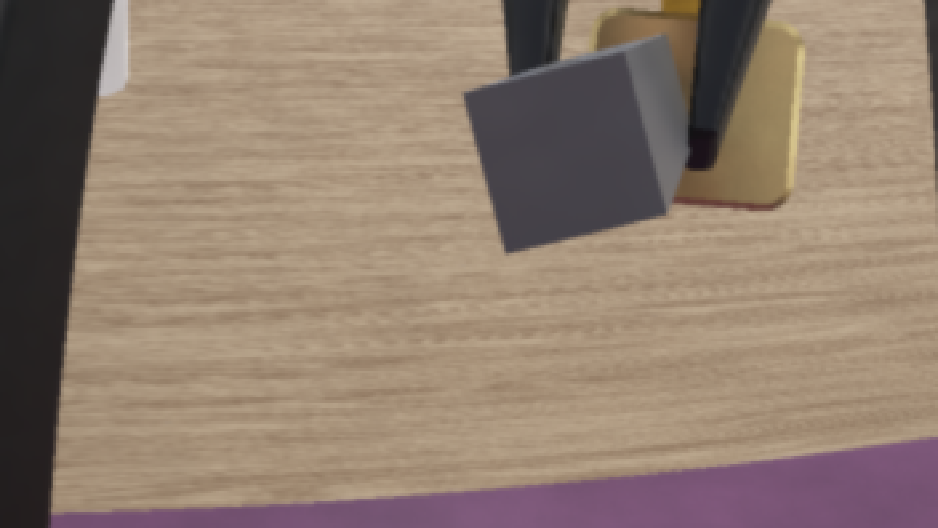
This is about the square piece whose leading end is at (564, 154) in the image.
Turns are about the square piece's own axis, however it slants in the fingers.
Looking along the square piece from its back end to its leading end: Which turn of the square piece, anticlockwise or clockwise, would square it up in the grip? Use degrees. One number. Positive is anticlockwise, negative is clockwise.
19
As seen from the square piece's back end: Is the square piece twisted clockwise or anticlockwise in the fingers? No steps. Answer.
Clockwise
